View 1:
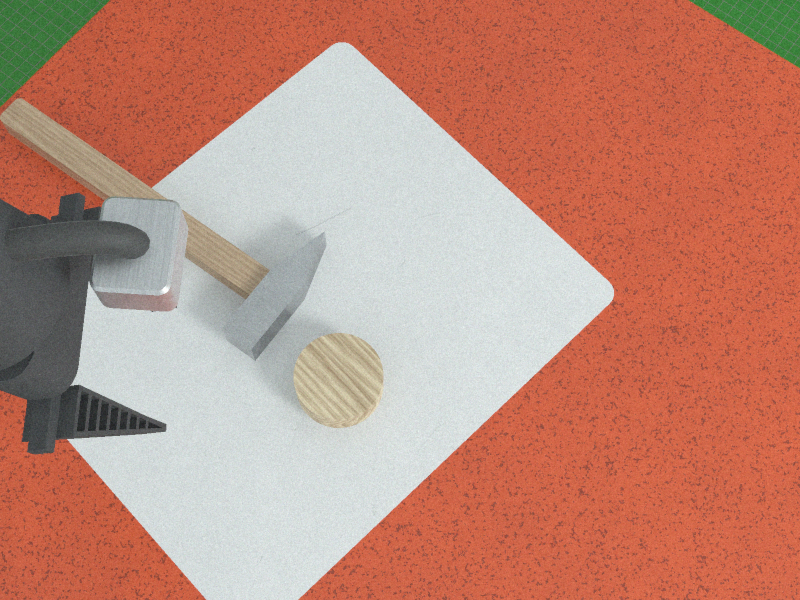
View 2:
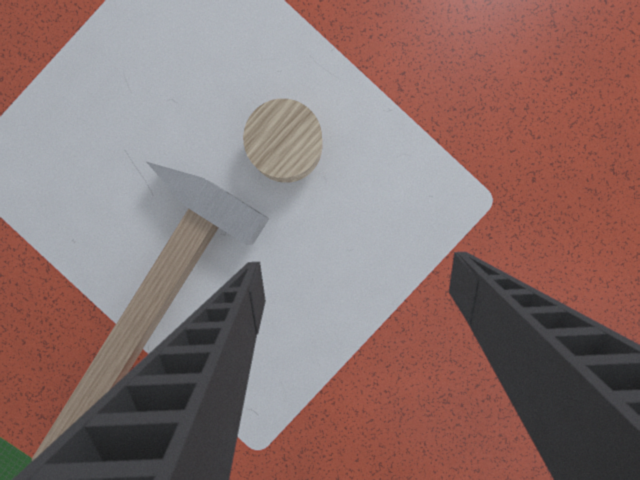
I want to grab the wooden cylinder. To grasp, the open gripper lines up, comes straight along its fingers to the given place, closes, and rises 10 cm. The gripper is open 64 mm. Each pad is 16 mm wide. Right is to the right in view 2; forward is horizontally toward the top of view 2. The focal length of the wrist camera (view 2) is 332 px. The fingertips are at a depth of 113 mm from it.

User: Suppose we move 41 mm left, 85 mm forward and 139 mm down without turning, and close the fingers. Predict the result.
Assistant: It's held firmly, and lifts cleanly.
